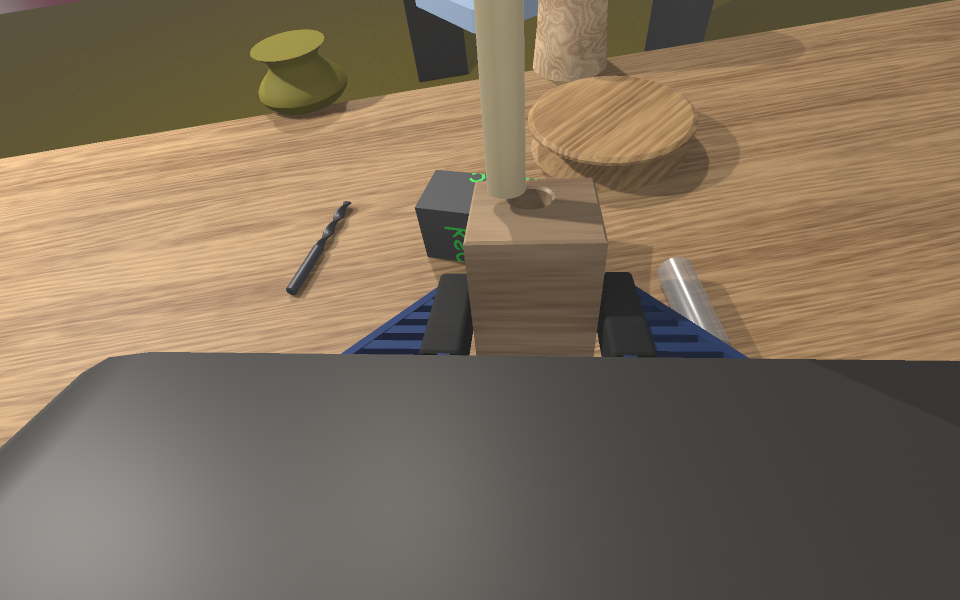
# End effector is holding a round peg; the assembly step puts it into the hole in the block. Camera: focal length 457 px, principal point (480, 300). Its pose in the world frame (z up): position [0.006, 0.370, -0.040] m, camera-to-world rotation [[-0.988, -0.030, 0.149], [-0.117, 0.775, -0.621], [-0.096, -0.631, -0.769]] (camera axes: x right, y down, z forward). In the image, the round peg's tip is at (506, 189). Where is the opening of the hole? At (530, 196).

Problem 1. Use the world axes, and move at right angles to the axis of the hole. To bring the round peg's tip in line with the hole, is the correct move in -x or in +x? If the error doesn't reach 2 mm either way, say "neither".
-x

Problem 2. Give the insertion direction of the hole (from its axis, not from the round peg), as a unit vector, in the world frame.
[0.00, 0.17, -0.99]

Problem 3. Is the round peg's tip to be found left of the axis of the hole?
yes

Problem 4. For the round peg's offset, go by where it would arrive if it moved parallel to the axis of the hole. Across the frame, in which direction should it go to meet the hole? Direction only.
right

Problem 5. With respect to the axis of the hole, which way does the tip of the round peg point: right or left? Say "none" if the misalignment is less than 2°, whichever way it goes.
none

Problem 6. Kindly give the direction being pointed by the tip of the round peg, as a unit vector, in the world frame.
[0.00, 0.17, -0.99]

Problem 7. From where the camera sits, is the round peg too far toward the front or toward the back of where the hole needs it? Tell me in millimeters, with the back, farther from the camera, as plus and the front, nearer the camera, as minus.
-2.9 mm

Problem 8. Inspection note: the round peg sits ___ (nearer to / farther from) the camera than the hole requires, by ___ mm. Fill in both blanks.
Nearer to, 2.9 mm

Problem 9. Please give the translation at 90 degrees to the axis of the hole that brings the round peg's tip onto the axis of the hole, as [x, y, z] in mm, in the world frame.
[-5.1, -3.2, -0.5]

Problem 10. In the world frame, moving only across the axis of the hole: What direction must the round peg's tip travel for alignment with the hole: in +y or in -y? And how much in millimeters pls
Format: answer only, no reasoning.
-y, 3.2 mm

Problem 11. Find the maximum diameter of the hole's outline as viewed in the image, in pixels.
44 px

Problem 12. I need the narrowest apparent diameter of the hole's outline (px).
21 px

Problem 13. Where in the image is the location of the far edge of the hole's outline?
(529, 186)

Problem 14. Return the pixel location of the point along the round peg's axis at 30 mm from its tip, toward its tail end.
(500, 35)

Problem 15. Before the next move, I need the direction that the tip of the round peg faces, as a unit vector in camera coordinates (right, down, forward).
[0.08, 0.75, 0.66]

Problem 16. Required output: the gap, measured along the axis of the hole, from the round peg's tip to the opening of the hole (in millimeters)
3.7 mm

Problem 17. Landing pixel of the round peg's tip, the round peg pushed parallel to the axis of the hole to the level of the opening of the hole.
(507, 204)
